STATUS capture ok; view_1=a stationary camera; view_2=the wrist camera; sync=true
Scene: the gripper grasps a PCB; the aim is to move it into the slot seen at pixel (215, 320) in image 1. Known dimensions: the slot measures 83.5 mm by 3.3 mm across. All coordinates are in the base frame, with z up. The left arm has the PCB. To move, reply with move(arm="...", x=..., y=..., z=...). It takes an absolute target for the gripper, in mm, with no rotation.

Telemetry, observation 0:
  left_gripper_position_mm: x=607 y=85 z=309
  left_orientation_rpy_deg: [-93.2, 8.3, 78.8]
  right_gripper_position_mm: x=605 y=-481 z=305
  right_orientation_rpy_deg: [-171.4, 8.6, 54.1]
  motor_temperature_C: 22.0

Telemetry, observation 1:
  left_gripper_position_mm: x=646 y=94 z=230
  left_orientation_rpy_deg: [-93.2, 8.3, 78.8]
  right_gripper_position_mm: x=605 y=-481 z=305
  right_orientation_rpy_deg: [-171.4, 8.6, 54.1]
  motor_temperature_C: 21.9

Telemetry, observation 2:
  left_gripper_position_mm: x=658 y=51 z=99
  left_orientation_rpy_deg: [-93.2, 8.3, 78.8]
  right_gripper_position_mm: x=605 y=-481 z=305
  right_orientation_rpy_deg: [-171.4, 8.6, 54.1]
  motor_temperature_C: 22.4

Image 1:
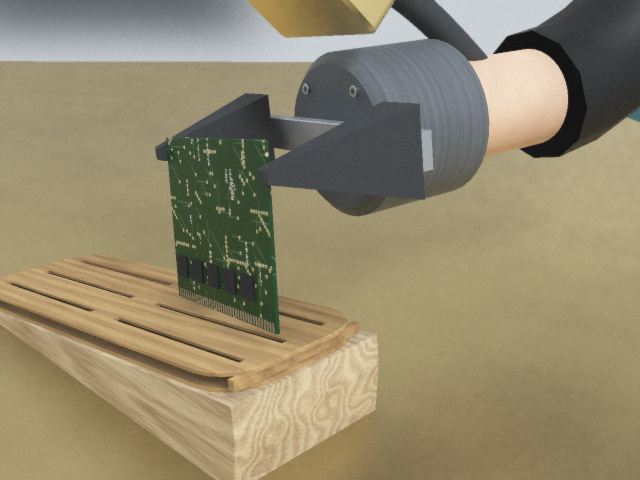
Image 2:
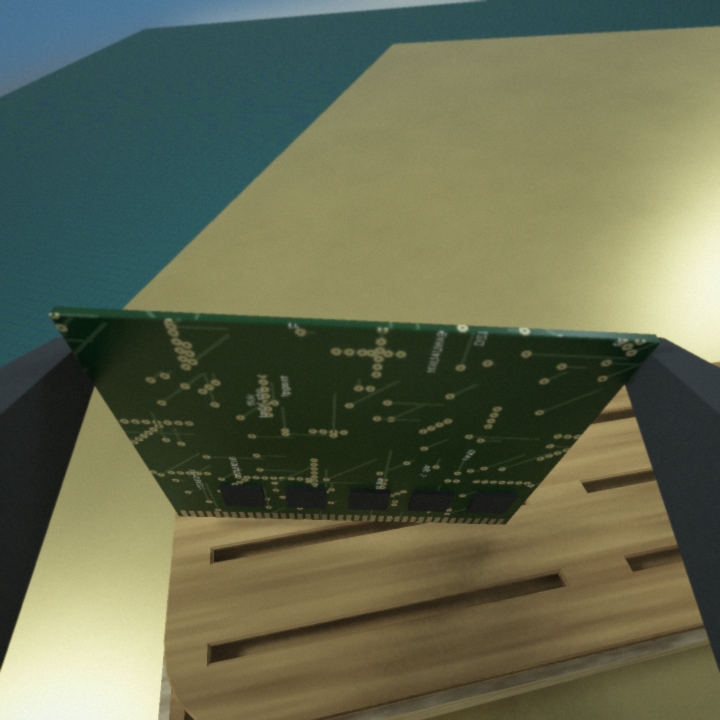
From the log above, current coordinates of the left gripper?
x=658 y=51 z=99
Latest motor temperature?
22.4 C
